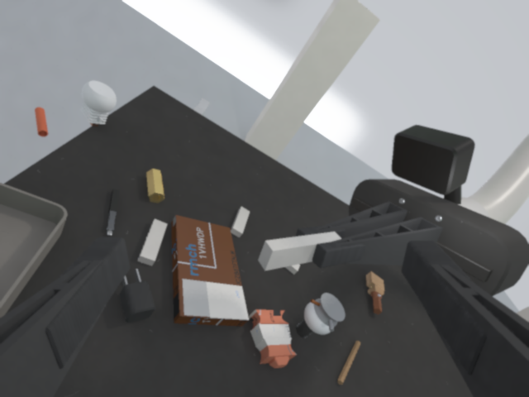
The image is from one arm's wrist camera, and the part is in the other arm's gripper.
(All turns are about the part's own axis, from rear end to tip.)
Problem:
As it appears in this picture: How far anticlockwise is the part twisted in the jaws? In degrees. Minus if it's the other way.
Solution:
-10.1
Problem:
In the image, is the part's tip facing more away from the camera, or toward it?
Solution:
toward
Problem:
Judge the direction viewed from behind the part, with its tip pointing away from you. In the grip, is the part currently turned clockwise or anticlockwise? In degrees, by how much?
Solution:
10.1° anticlockwise
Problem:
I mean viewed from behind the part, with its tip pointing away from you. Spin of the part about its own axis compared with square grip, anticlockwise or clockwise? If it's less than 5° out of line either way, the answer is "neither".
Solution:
anticlockwise
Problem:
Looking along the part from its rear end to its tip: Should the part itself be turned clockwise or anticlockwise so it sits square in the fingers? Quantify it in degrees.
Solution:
10.1° clockwise
